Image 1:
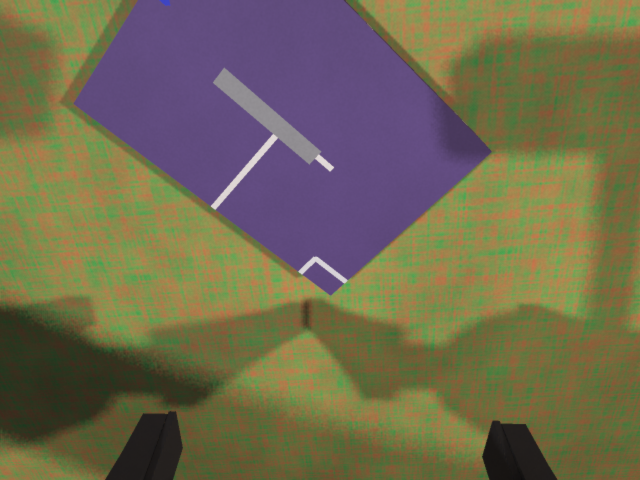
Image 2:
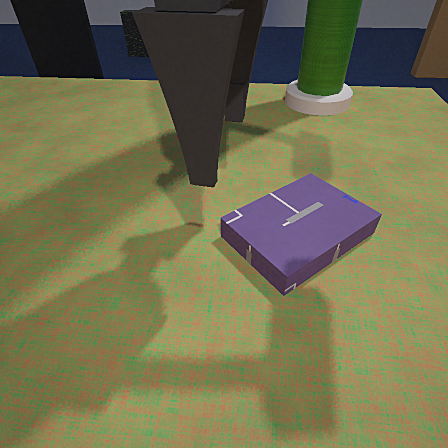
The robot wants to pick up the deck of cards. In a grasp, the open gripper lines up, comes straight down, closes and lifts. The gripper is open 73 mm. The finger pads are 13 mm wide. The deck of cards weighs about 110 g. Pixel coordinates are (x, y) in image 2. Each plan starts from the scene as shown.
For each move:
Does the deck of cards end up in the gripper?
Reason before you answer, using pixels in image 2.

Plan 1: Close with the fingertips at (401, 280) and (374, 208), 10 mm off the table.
Way in: clear.
The fingers overlap it by 10 mm from their tips.
They meet a corner or a slope.
That's too steep for friction to hold.
Answer: No.

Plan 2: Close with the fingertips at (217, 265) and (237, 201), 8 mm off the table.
Way in: clear.
The fingers overlap it by 12 mm from their tips.
They meet a corner or a slope.
That's too steep for friction to hold.
Answer: No.
